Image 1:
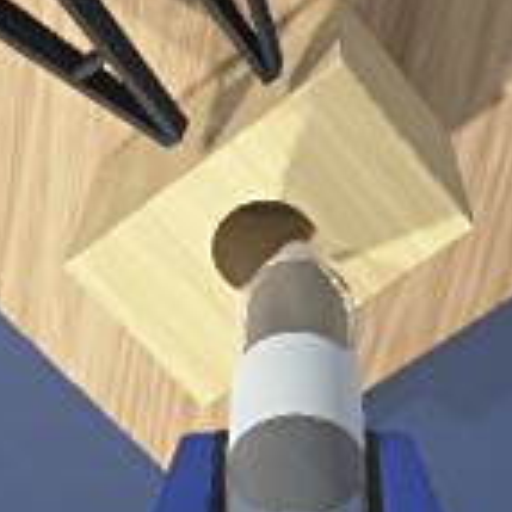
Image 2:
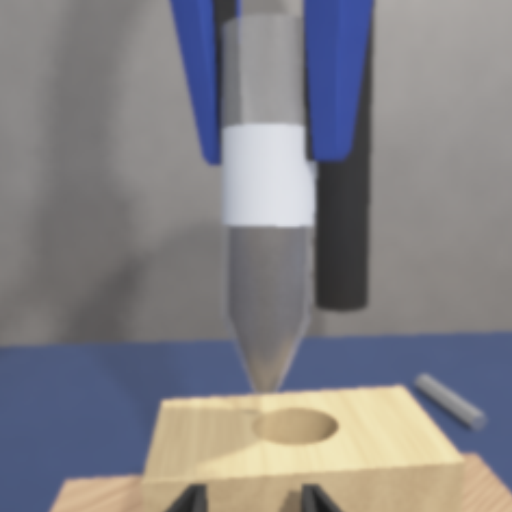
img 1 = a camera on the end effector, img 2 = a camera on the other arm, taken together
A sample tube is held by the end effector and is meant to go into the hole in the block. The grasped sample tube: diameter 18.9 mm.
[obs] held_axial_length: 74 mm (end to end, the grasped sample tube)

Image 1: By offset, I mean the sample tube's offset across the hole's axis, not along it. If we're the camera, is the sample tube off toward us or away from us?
toward us
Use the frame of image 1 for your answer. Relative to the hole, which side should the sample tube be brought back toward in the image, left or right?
Left
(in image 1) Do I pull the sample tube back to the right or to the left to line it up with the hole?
left
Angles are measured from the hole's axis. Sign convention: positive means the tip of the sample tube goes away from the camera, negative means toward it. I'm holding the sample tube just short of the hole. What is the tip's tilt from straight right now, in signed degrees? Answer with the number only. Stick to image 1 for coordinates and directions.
-5
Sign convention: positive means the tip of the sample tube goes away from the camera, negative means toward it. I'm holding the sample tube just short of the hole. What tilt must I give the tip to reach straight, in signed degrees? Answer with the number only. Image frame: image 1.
5
